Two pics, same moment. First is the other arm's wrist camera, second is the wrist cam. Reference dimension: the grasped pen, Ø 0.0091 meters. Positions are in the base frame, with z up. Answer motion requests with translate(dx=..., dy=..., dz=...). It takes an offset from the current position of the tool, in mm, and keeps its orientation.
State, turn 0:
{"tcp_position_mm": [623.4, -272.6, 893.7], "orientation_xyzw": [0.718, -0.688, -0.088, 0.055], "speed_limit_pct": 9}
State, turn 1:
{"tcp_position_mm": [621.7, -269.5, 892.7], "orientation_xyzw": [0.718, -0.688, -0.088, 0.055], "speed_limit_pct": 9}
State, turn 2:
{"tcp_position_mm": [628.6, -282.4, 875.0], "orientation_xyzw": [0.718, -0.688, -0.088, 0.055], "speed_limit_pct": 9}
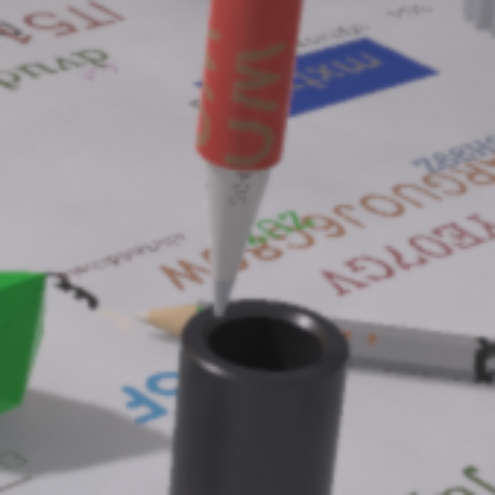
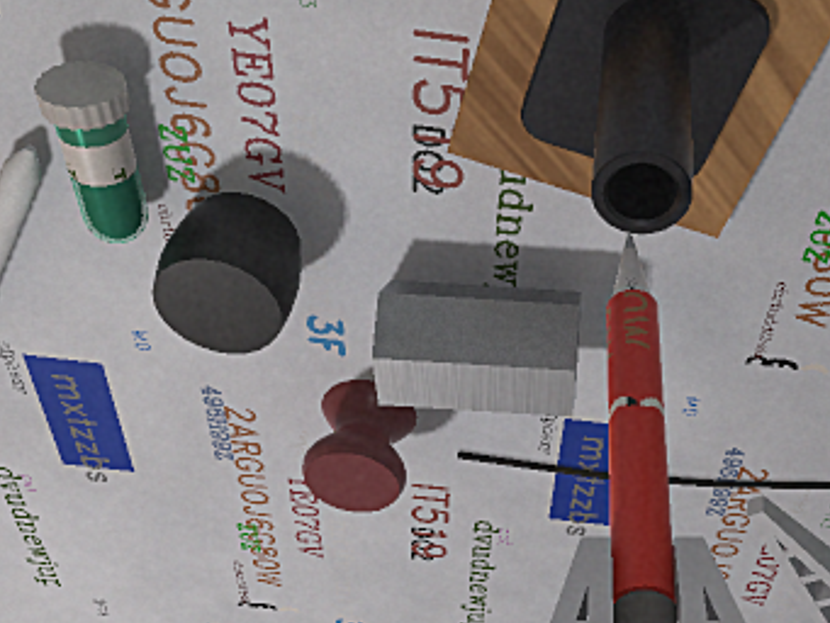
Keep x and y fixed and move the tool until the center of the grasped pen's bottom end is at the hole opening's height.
translate(dx=0.0, dy=0.0, dz=-4.3)
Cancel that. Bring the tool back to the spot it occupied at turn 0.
translate(dx=-5.2, dy=9.8, dz=18.7)
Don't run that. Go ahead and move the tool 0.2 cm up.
translate(dx=0.0, dy=0.0, dz=2.0)
